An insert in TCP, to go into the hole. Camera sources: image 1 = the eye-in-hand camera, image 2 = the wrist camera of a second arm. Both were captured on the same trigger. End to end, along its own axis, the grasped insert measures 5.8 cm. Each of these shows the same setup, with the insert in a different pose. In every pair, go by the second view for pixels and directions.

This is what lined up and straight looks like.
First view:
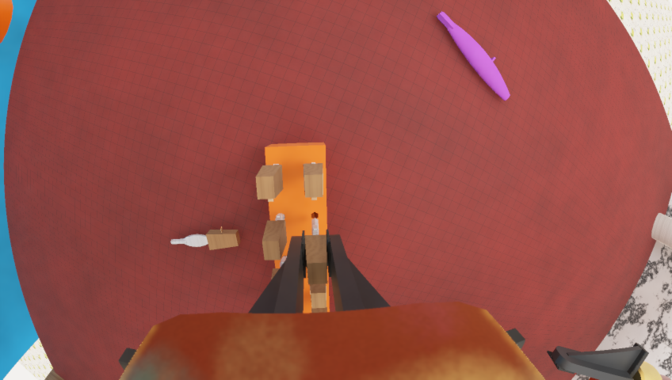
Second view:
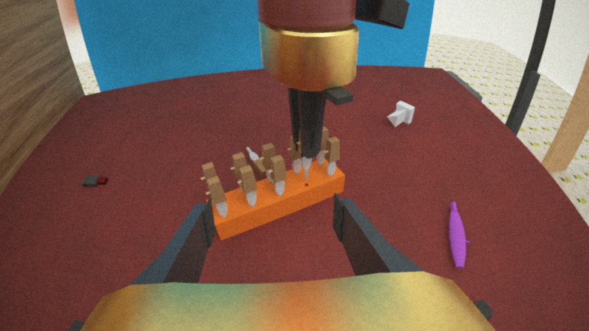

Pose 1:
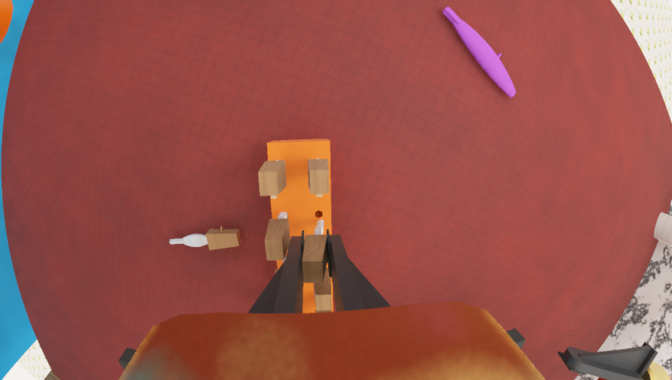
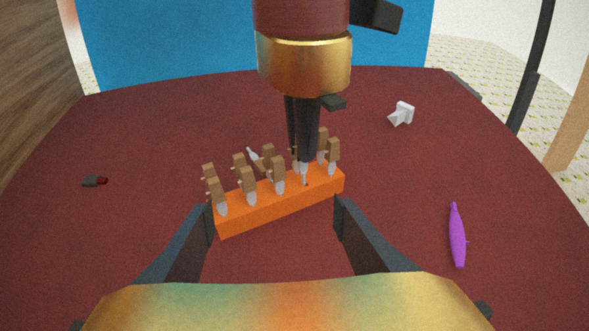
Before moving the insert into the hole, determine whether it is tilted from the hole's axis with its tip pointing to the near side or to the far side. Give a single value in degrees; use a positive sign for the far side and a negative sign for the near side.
-5

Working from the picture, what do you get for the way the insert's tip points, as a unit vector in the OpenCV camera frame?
[0.04, 0.81, 0.58]

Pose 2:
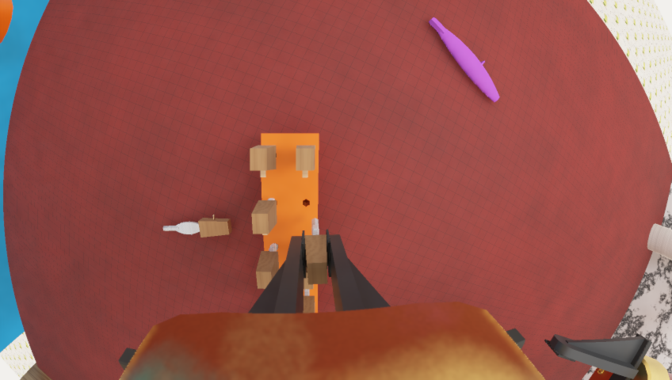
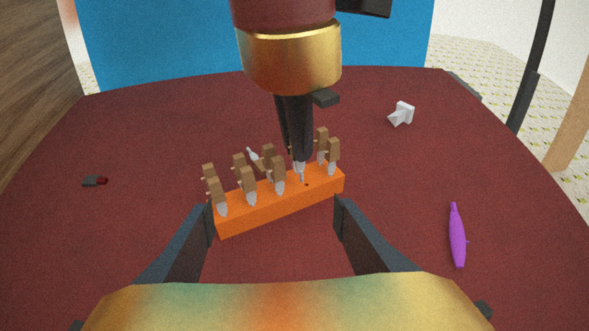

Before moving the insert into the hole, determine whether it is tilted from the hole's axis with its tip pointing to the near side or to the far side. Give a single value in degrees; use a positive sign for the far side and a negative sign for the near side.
2

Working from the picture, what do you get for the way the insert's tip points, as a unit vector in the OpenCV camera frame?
[0.09, 0.73, 0.67]

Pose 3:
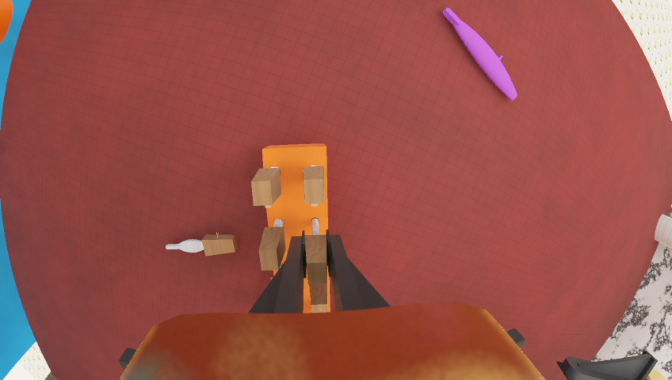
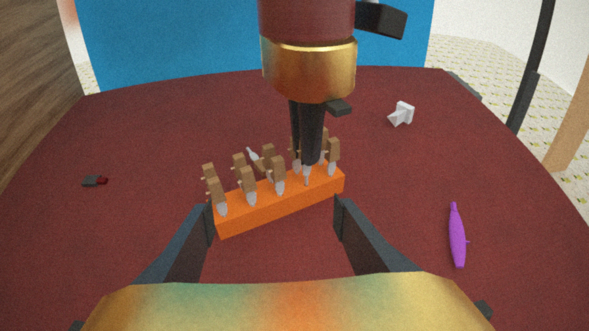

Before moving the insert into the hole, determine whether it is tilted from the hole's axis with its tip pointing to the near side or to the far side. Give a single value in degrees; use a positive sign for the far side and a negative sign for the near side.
0

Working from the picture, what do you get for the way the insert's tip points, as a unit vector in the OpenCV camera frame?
[0.02, 0.76, 0.65]

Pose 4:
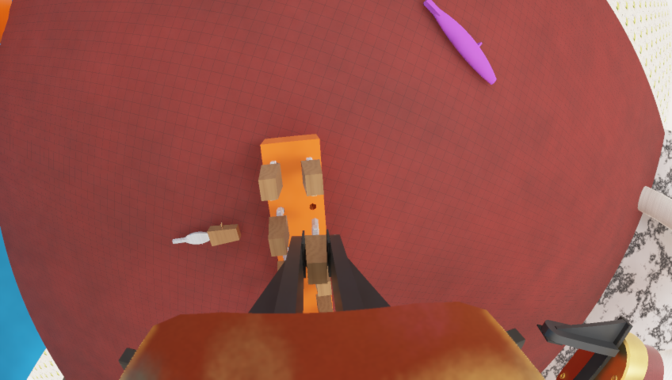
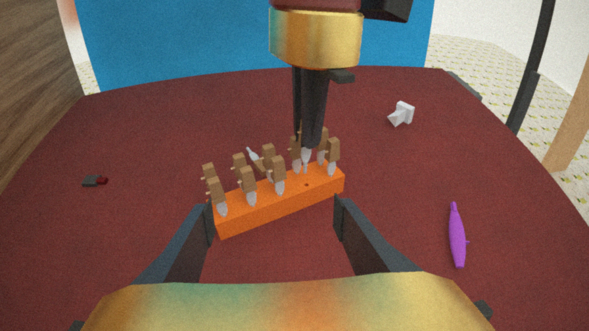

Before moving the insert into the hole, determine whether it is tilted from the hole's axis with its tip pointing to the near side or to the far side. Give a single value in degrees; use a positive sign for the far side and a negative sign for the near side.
-5

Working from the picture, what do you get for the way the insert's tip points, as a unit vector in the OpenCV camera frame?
[-0.03, 0.82, 0.58]
